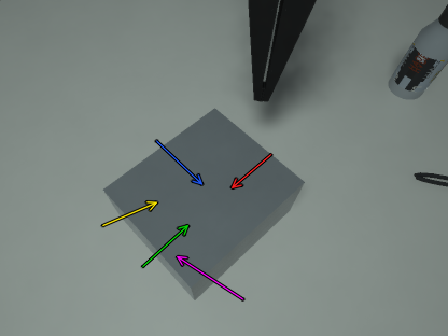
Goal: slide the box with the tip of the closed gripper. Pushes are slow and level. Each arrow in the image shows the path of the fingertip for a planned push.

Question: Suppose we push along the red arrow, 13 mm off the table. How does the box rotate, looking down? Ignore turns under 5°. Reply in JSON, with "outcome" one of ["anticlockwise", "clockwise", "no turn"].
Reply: {"outcome": "no turn"}
